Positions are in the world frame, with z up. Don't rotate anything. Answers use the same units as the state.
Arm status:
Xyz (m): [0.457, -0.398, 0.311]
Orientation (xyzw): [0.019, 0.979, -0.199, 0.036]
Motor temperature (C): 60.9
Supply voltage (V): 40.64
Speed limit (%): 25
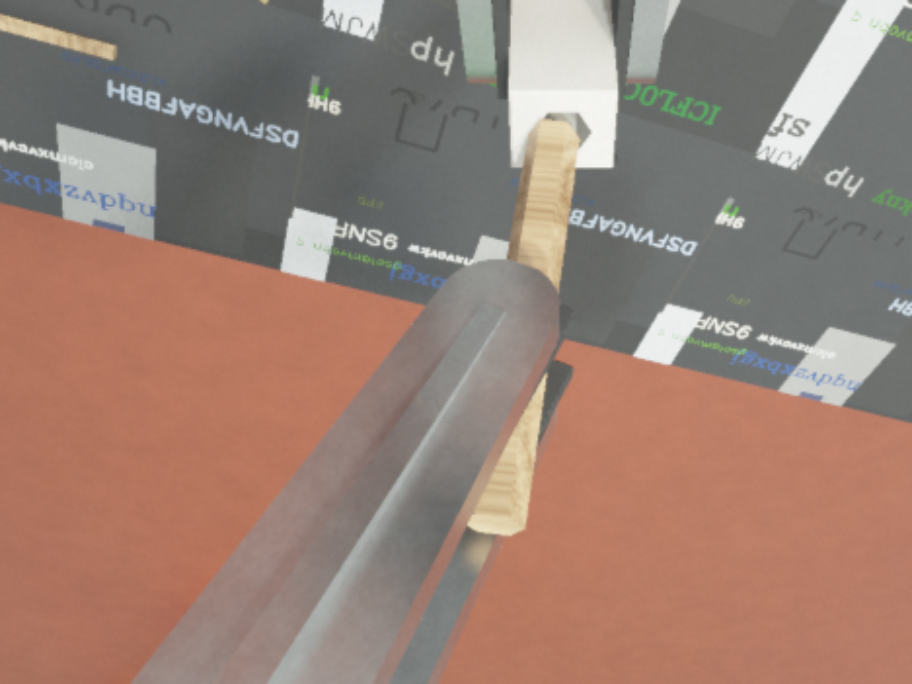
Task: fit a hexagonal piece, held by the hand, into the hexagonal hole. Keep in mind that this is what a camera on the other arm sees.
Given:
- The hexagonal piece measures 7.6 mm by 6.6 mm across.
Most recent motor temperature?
60.9 C
